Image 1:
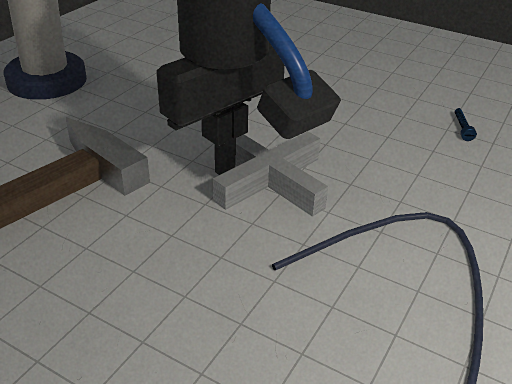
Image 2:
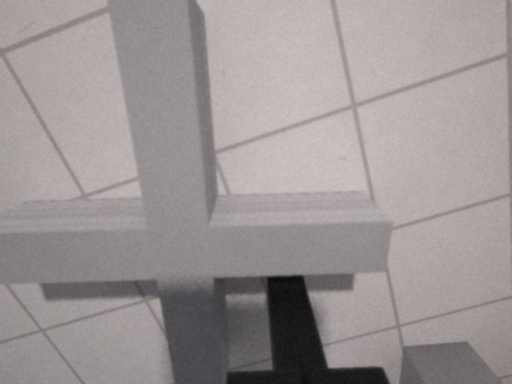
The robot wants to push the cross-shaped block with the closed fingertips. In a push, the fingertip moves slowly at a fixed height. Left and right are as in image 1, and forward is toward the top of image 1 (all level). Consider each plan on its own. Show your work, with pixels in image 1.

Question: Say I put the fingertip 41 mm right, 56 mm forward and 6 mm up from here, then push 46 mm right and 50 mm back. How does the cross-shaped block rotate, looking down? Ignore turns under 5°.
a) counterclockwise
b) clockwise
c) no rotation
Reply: Center of mass: (268, 168)
Path: (268, 137) to (318, 167)
Looking along the push, its line passes 37 mm left of the center of mass.
Pushing on the left turns it clockwise.
Answer: b

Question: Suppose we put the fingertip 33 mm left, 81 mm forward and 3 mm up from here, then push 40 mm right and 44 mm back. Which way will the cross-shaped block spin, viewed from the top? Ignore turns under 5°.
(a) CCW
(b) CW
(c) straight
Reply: Center of mass: (268, 168)
Path: (196, 124) to (234, 149)
The line of the push goes through the center of mass.
That leaves almost no lever to turn it.
Answer: c
